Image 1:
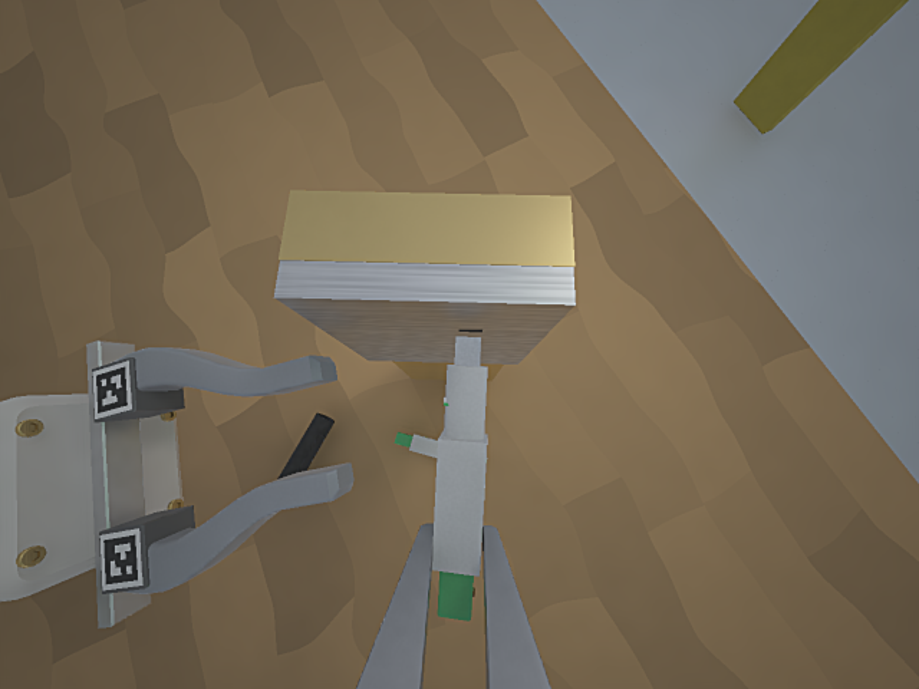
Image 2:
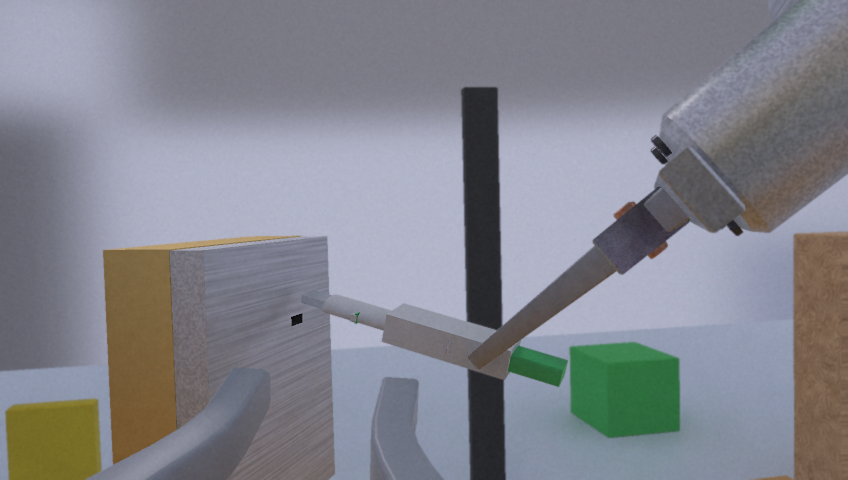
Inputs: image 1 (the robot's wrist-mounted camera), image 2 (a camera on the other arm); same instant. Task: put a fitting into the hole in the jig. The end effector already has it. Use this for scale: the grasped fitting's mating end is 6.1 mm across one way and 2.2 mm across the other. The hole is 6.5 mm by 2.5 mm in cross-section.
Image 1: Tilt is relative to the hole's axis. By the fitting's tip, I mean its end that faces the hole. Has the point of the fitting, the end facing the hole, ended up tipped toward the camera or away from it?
Toward the camera
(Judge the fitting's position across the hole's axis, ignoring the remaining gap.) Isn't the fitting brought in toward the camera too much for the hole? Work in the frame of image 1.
Yes
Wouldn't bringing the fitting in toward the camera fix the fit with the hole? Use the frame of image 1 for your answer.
No
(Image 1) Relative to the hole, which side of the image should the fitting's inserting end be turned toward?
Left
